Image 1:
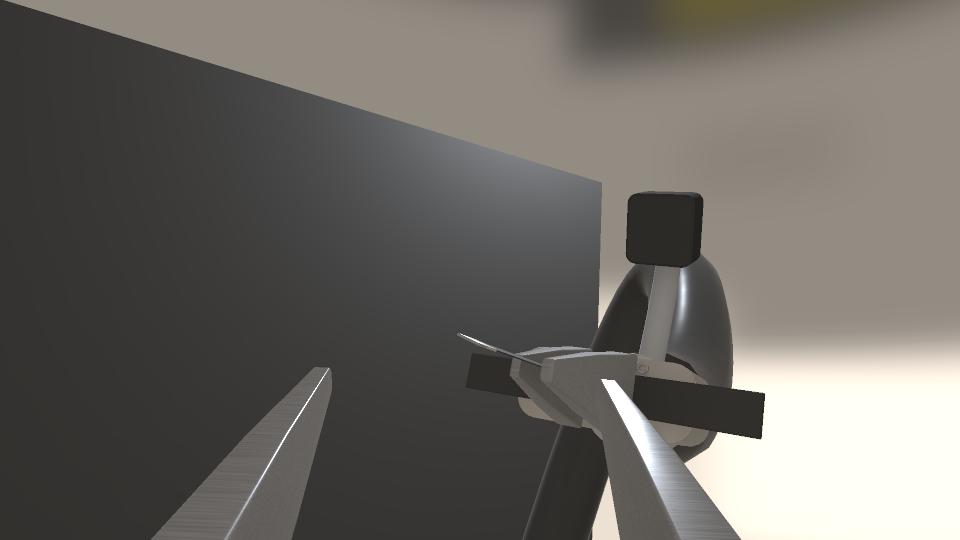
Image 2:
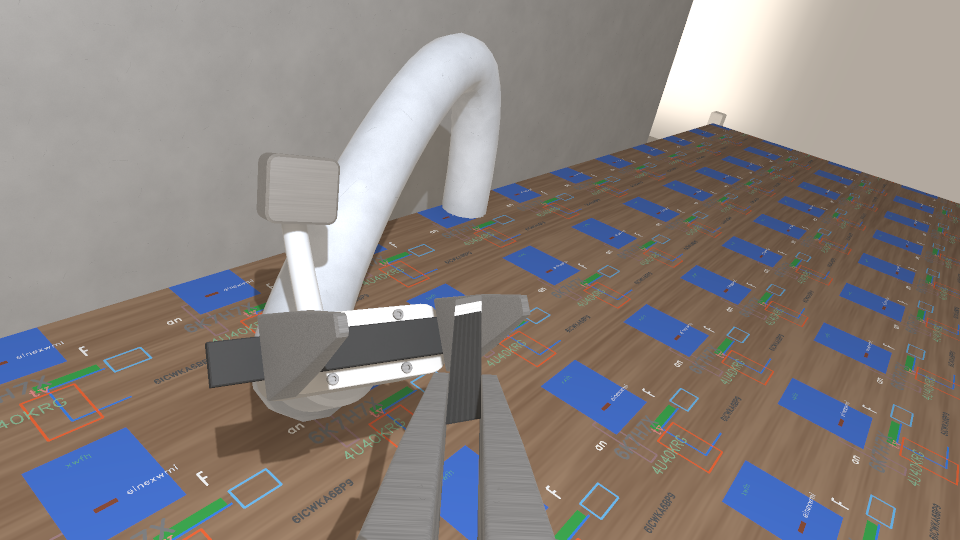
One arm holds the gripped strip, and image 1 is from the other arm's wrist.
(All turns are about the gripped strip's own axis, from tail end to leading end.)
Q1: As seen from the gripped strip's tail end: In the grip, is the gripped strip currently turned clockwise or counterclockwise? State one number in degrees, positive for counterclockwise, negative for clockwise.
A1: +15

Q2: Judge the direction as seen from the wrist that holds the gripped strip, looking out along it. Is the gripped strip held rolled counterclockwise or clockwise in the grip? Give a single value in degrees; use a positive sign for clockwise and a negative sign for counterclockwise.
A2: -15

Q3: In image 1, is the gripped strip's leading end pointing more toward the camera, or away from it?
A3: Toward
